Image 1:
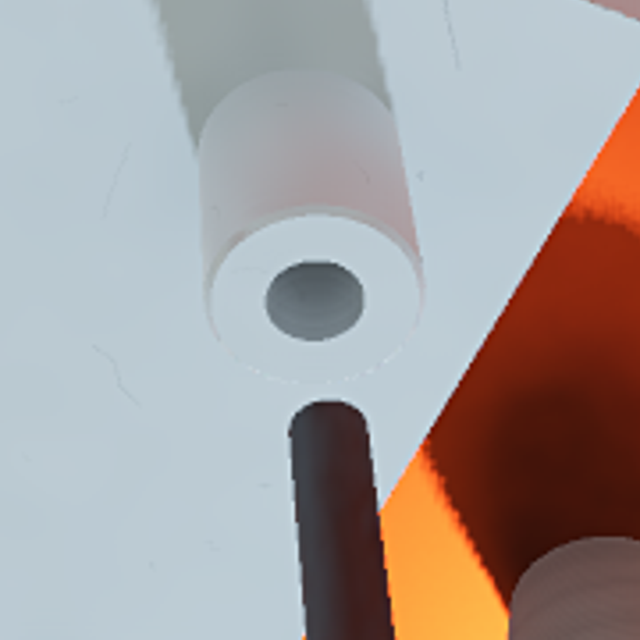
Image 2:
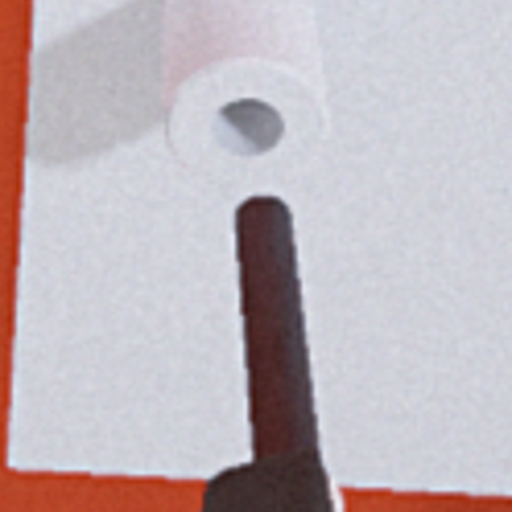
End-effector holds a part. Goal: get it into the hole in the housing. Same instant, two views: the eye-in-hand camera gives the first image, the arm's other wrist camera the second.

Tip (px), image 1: [328, 430]
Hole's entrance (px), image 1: [315, 301]
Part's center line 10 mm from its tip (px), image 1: [344, 585]
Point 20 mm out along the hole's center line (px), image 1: [346, 588]
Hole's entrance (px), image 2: [247, 128]
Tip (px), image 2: [262, 217]
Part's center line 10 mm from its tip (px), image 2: [274, 332]
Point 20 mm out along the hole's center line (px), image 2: [265, 344]
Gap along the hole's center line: 9.2 mm
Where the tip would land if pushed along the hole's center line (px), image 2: [254, 125]
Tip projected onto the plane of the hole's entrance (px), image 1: [315, 309]
